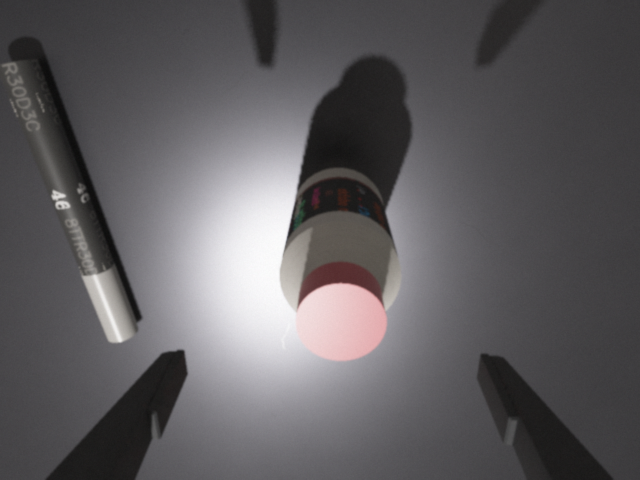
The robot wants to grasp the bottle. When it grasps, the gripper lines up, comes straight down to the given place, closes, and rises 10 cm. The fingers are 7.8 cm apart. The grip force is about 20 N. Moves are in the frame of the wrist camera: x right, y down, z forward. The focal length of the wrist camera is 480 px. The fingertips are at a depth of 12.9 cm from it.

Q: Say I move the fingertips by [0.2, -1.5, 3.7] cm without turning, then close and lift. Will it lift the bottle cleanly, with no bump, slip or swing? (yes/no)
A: yes

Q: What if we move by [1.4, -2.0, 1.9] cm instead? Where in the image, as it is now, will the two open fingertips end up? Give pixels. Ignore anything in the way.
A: [249, 282] and [504, 284]

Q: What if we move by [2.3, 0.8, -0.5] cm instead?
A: [268, 396] and [573, 401]

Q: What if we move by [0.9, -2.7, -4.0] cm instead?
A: [175, 270] and [599, 274]
